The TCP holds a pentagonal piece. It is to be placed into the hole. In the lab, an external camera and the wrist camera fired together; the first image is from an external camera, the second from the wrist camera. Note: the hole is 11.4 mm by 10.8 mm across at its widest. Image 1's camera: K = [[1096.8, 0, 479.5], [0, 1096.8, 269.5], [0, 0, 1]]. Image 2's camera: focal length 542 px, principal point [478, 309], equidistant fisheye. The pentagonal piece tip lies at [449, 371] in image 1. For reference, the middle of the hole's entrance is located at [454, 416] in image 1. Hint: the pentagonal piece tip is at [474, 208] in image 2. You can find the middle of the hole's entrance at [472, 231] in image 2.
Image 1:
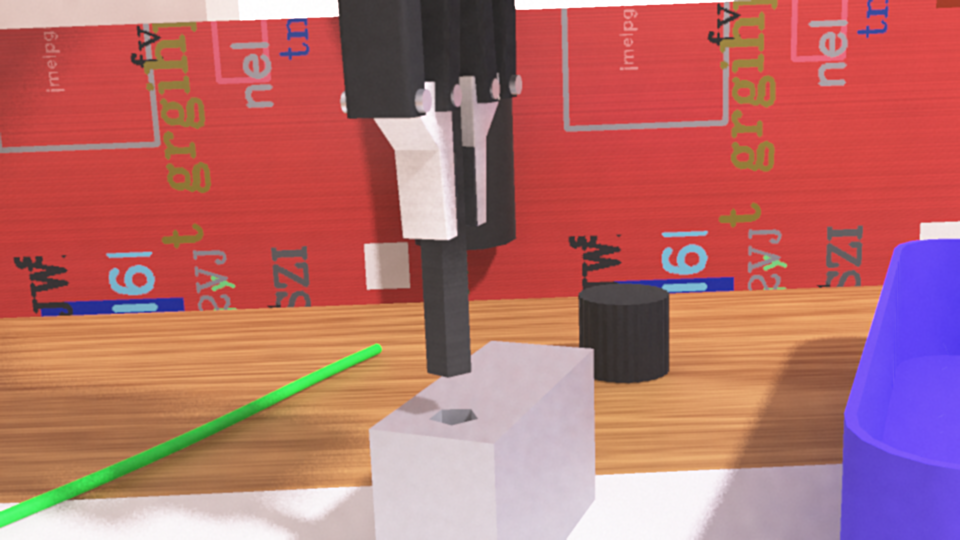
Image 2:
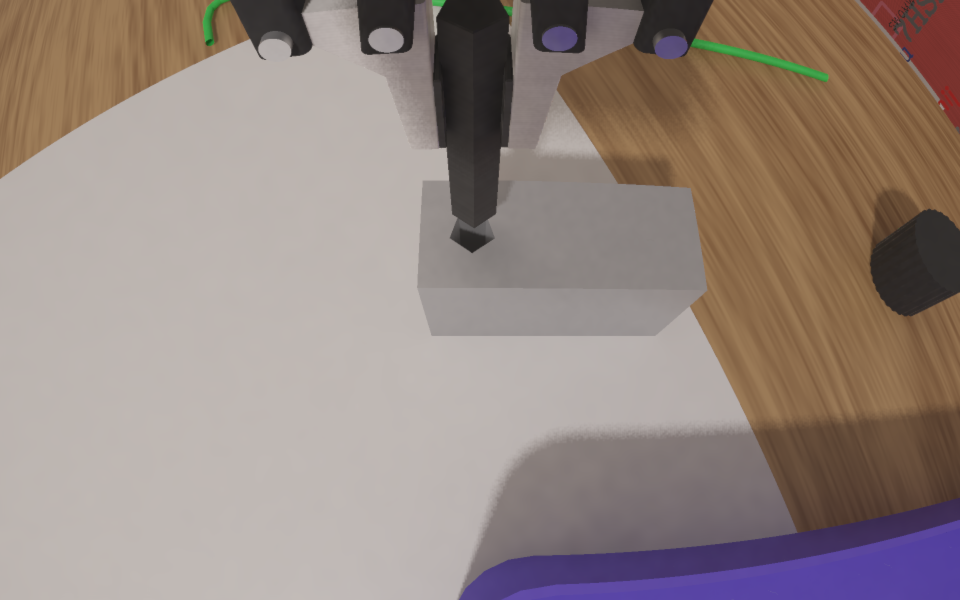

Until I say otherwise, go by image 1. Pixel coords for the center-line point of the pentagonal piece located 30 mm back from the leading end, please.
[444, 242]
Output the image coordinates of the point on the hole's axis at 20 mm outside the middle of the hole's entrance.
[450, 332]
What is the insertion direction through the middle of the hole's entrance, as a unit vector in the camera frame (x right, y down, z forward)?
[0.04, 0.98, 0.21]
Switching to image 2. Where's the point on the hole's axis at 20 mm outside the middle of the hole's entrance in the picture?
[471, 191]
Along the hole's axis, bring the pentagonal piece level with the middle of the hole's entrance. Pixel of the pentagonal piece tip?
[474, 228]
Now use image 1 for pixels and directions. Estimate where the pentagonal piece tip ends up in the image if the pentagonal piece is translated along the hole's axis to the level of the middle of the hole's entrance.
[451, 415]
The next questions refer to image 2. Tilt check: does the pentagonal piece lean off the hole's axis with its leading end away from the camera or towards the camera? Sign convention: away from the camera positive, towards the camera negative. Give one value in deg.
0
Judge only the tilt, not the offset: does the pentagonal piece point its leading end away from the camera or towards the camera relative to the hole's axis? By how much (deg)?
0°
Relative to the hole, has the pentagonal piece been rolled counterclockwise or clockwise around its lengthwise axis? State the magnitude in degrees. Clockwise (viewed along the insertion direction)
Counterclockwise, 1°
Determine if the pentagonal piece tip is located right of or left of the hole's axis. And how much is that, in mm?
0 mm
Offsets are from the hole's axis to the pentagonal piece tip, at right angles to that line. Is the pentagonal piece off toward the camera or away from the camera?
away from the camera
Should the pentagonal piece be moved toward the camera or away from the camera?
toward the camera
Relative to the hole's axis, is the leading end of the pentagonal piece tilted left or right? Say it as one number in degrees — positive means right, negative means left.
0
